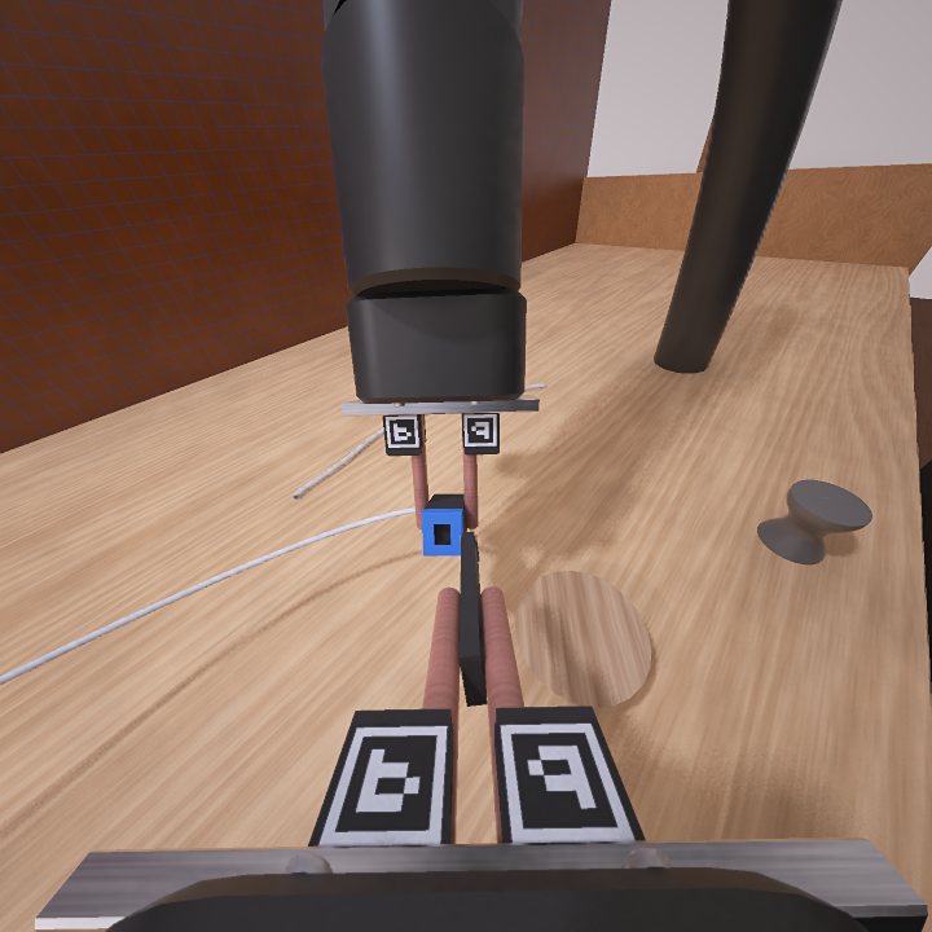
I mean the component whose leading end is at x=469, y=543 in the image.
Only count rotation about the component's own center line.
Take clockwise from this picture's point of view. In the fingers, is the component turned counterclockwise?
yes
